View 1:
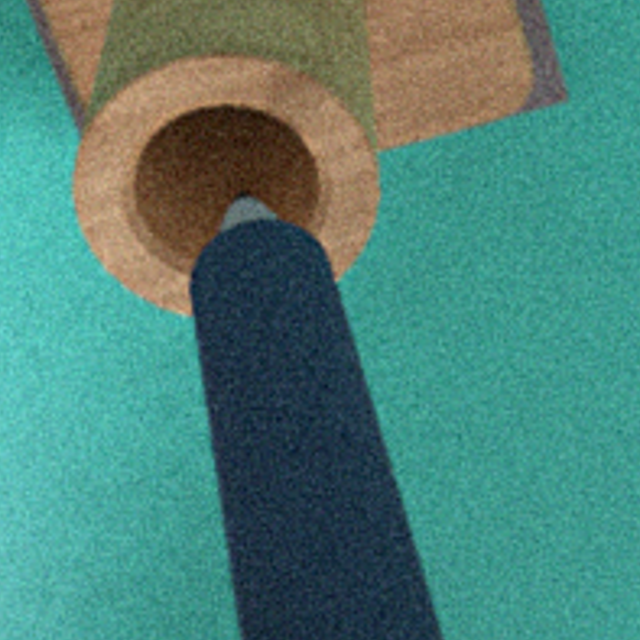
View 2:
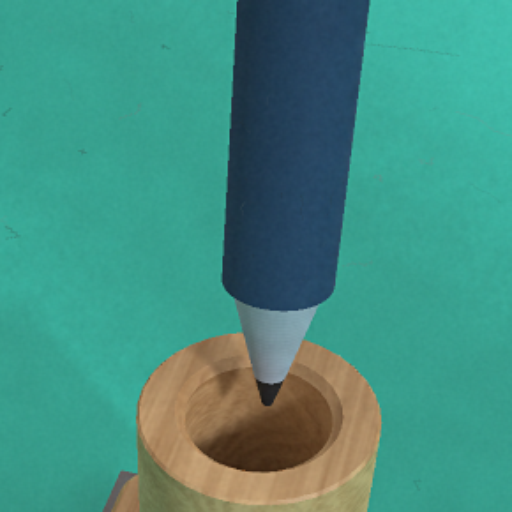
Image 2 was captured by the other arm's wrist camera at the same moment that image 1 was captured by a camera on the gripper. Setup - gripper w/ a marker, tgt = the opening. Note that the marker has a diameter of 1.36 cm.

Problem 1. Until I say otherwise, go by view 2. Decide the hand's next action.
Swing the marker's back end 8 deg closer to the camera, pivoting on its leading end. Then guide it straight in.
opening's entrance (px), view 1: [226, 192]
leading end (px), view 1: [242, 196]
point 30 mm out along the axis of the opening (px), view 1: [212, 365]
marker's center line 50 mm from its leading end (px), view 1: [307, 488]
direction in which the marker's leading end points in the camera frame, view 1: [-0.15, -0.30, 0.94]
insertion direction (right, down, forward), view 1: [-0.02, -0.35, 0.94]
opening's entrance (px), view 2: [258, 410]
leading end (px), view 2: [267, 403]
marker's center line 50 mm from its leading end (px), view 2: [302, 12]
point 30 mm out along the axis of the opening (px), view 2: [272, 218]
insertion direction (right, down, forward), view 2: [0.00, 0.67, 0.74]
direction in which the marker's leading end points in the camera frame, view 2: [-0.02, 0.77, 0.64]
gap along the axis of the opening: 0.2 mm
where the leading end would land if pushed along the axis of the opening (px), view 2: [267, 404]
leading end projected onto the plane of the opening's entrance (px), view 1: [242, 195]
